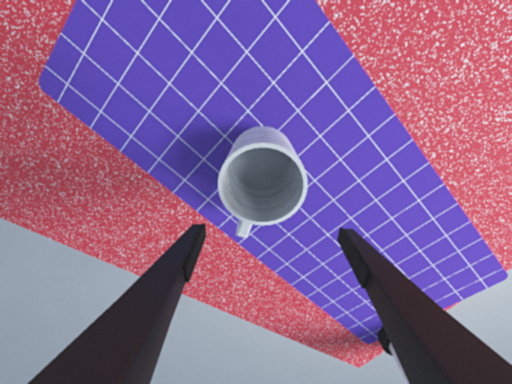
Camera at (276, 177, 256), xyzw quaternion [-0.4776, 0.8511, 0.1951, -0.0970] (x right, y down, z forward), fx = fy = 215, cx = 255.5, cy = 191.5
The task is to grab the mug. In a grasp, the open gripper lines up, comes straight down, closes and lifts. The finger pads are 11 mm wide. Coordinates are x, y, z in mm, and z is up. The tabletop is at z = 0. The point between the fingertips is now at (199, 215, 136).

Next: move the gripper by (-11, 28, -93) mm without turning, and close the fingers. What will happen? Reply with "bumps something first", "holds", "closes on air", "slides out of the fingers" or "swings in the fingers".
holds
